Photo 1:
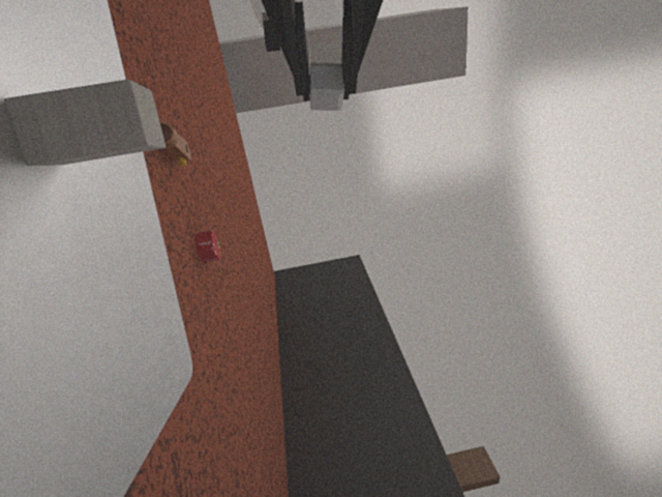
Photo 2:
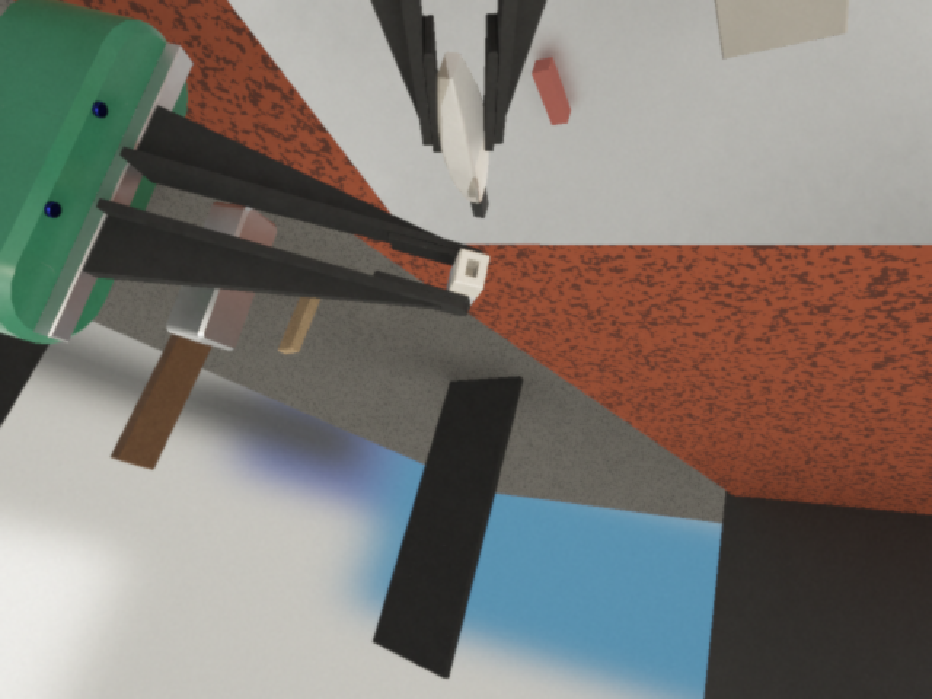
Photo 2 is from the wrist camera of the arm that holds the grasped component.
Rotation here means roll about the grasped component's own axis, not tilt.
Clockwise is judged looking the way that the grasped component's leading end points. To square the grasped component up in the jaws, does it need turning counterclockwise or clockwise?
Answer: counterclockwise
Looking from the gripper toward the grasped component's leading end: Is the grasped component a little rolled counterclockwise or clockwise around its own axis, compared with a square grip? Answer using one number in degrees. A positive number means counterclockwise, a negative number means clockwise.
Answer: -17
